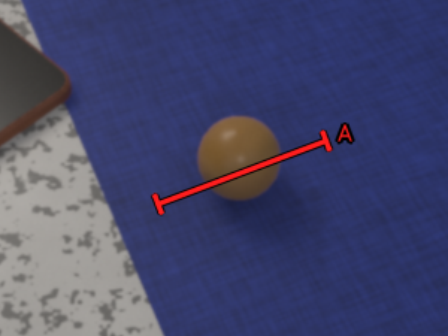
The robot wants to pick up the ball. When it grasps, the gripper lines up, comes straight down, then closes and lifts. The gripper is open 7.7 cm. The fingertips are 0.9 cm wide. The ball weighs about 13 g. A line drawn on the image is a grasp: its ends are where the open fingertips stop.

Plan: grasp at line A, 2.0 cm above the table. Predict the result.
It's held firmly, and lifts cleanly.
